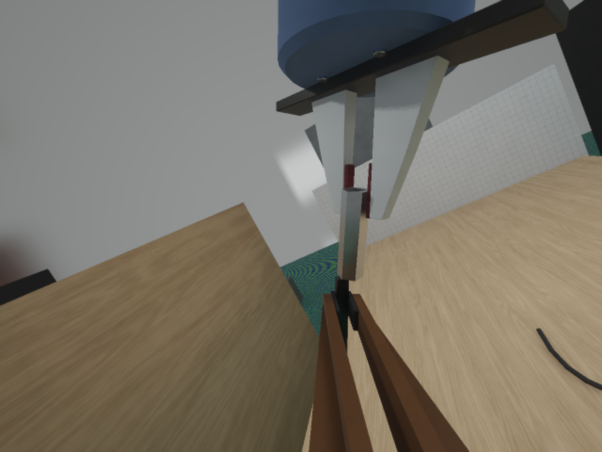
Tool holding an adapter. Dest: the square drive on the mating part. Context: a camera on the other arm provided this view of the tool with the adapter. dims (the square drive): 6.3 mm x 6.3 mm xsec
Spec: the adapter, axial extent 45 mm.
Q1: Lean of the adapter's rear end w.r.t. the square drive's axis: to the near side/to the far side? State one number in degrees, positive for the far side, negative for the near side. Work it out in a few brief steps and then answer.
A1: If it were straight, the adapter would be seen about 72° from end-on
It's seen about 61° from end-on
Its rear end leans 72 - 61 = 11° to the near side, so its leading end points to the far side
So: -11
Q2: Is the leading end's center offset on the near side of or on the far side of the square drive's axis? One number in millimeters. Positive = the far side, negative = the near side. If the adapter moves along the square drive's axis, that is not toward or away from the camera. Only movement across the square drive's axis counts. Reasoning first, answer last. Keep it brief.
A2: Leading end at (349, 275), square drive at (342, 277)
Gap along the axis ≈ 1.8 mm
Pushed straight on, it lands at (349, 278)
Its miss has a component of 0.3 px to the near side
Scale that way ≈ 0.64 px/mm
Offset = 0.3 / 0.64 = 0.5 mm
So: -0.5
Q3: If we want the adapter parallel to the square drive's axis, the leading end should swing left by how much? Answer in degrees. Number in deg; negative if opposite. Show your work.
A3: Leading end at (349, 275)
30 mm back along its center line: (353, 220)
If it were straight, that would be at (351, 217)
The difference has a component of 2.4 px right
At about 2.07 px/mm, that's 2.4 / 2.07 = 1.2 mm
Its rear end leans asin(1.2 / 30) = 2° that way, so its leading end points left
So: -2
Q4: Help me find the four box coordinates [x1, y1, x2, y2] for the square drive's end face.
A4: [336, 276, 348, 279]
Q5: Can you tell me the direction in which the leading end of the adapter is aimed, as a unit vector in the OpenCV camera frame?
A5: [-0.01, 0.94, 0.33]
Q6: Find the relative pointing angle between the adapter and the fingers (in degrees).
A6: 11
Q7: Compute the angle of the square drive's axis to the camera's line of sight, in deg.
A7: 71
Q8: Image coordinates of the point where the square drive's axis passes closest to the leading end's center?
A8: (342, 274)
